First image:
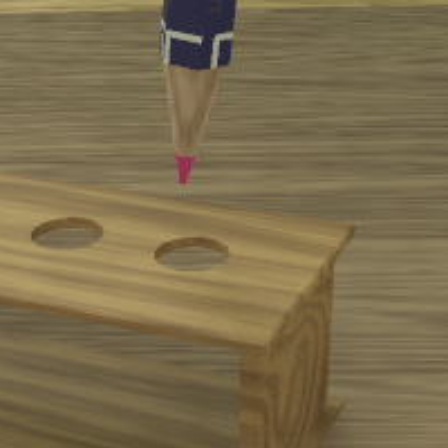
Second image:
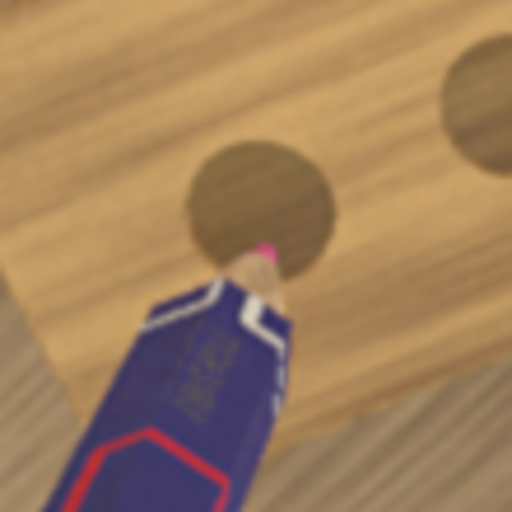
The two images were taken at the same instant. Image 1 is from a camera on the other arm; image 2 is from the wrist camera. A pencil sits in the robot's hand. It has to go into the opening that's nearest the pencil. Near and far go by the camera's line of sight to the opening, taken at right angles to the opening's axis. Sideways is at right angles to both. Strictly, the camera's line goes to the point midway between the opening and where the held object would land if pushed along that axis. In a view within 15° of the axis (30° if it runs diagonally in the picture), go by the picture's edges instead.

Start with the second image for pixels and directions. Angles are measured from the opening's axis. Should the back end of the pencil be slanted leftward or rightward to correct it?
It should be slanted rightward.
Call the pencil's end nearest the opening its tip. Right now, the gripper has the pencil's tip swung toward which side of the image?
Right
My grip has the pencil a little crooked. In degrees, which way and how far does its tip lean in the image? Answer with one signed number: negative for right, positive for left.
-2°
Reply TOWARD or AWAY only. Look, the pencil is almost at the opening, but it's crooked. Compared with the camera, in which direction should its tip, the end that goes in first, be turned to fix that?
AWAY
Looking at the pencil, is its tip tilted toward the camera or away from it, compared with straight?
toward
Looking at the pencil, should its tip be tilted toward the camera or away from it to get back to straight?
away
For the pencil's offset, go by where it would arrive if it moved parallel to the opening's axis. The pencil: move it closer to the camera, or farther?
Farther
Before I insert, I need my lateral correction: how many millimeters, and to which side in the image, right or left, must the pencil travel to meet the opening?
1.3 mm, left
